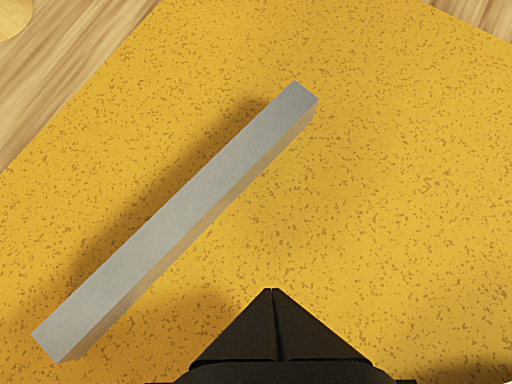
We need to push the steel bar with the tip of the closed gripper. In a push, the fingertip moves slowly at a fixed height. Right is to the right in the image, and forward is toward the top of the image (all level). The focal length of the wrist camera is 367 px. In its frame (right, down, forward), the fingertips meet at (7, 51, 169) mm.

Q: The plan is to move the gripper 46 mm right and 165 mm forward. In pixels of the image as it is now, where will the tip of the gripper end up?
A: (343, 16)

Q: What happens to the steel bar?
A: It slides along with almost no turn.

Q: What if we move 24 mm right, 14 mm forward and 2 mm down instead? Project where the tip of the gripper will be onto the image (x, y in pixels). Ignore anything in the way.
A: (320, 271)
